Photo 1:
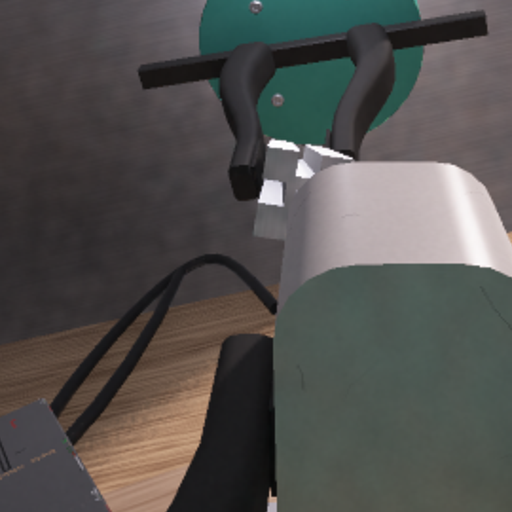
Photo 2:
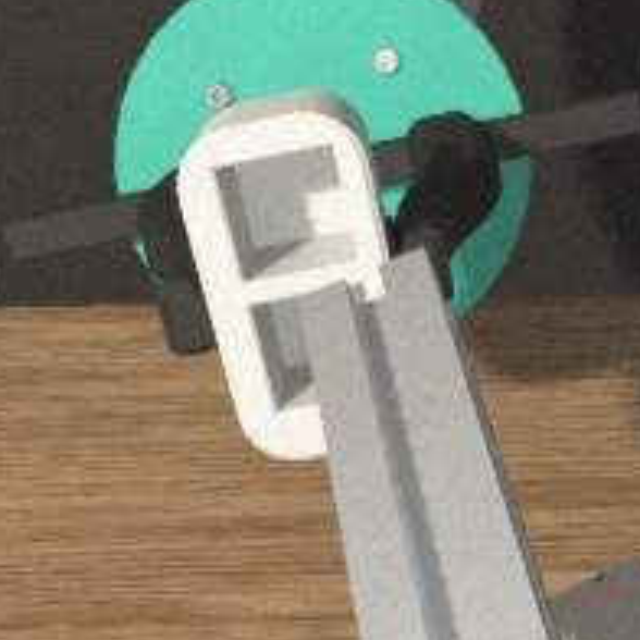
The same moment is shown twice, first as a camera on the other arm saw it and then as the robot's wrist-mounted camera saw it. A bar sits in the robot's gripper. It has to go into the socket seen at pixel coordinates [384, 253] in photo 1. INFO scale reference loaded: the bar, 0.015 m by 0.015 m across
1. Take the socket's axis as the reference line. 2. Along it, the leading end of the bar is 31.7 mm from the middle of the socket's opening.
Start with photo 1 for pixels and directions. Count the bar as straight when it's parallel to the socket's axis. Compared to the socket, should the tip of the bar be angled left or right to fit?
Left.
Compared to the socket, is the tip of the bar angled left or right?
Right.
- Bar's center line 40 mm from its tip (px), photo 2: (450, 577)
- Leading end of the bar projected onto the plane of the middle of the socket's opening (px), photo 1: (295, 306)
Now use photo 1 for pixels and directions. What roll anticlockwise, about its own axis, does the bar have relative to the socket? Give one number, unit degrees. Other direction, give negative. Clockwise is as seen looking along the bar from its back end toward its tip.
10
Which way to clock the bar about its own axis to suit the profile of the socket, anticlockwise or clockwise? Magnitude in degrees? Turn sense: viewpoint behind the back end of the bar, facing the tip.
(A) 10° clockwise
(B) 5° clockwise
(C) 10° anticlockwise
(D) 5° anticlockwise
A
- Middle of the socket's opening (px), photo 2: (287, 216)
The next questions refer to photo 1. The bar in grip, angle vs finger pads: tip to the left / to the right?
Right
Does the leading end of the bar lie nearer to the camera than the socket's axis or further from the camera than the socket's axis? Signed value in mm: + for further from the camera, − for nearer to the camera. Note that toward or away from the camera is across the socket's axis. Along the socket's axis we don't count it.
7.3
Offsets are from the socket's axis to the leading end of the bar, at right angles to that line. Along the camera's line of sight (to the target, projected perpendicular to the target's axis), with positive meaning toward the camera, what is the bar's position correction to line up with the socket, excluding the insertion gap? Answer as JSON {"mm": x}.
{"mm": 7.3}
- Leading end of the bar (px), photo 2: (383, 320)
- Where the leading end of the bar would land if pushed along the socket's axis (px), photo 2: (381, 251)
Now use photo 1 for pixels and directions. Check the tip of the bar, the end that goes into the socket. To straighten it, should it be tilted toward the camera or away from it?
Away from it
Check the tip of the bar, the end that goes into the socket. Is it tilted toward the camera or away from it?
Toward the camera
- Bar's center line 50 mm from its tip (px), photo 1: (297, 178)
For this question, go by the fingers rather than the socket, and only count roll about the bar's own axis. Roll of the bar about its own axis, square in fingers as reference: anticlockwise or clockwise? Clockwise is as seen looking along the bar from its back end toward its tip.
Anticlockwise
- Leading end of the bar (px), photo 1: (304, 197)
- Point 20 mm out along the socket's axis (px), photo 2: (278, 252)
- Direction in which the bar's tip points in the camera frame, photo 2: [-0.19, -0.64, 0.75]
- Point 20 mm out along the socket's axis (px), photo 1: (376, 186)
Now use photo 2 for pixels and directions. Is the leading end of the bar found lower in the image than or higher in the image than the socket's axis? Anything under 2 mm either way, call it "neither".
Lower
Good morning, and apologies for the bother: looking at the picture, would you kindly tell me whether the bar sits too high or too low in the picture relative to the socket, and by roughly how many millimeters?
Too low, by 5.2 mm
